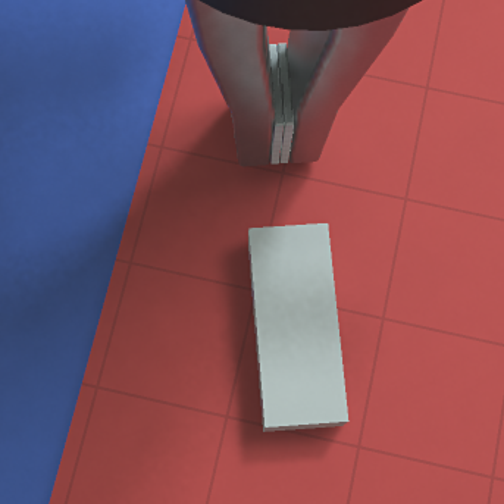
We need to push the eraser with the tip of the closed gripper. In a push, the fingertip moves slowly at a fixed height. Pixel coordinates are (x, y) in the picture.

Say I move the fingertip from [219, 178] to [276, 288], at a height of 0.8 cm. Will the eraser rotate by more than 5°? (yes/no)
no
